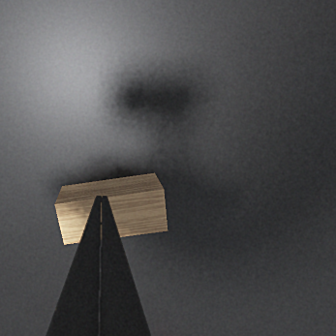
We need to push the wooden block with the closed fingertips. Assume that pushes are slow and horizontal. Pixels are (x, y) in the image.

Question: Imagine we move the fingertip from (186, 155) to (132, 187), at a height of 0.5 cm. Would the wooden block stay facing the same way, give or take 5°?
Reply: Yes
